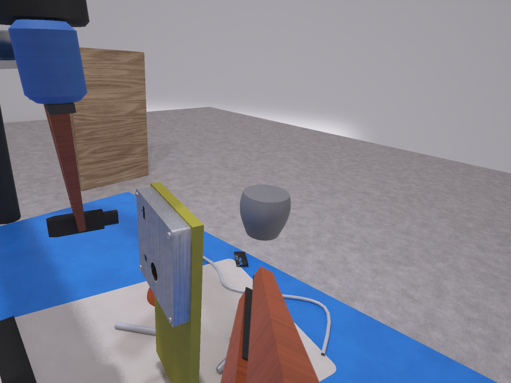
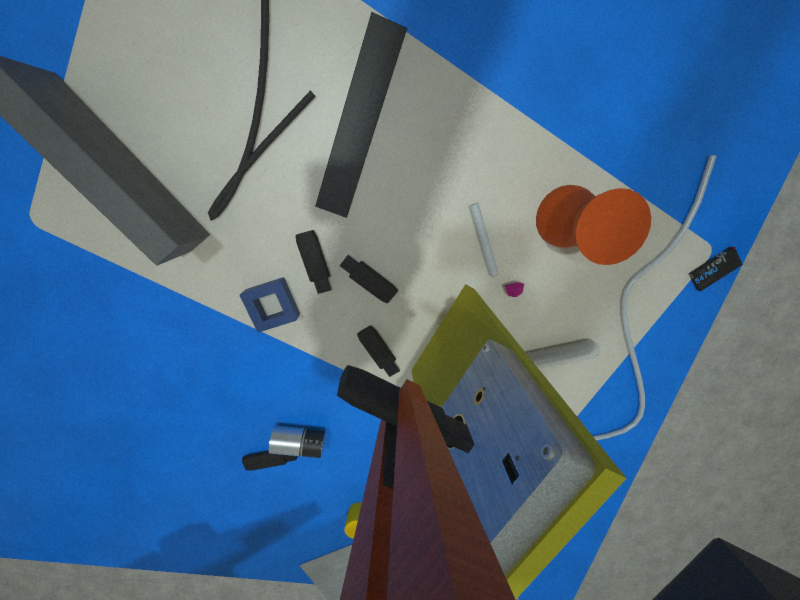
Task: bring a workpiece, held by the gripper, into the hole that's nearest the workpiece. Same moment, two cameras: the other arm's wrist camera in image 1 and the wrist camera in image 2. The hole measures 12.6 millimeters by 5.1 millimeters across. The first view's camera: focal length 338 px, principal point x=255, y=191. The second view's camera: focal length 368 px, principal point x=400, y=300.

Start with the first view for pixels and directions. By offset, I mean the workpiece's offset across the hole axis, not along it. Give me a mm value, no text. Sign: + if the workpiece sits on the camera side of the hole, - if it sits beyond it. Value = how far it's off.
-3.7
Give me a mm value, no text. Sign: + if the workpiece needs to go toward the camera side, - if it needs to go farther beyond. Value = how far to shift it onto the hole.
3.7
